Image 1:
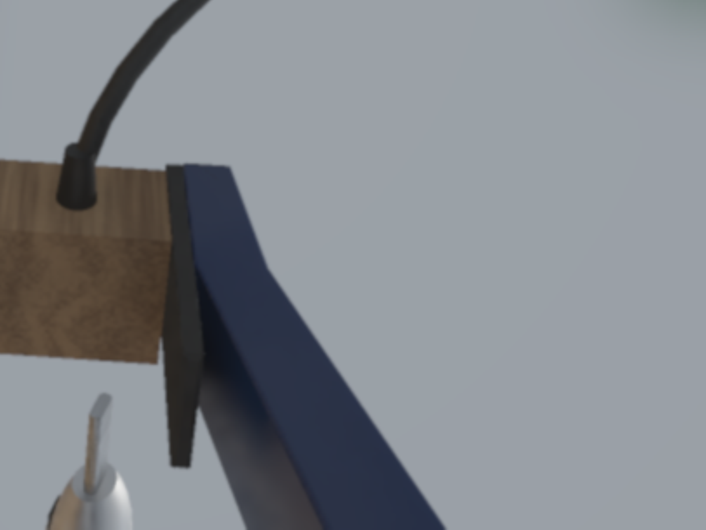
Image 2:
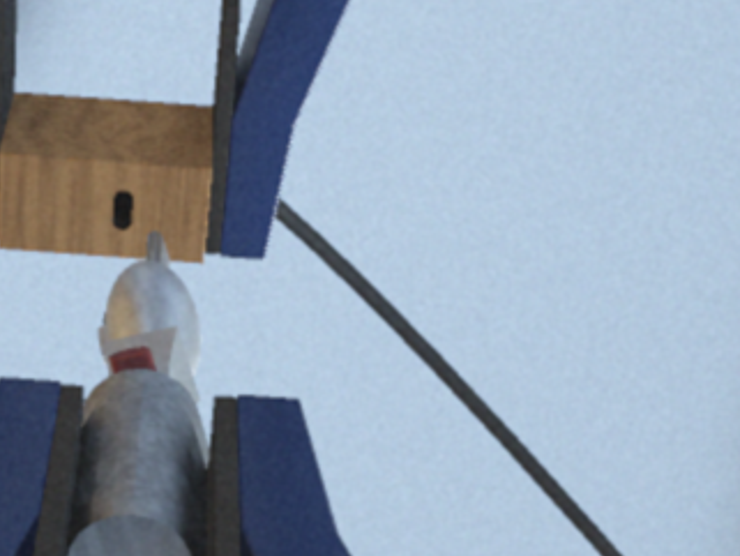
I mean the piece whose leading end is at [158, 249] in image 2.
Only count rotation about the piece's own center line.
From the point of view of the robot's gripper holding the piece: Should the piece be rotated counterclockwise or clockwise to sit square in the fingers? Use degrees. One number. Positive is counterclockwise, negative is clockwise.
-19.0
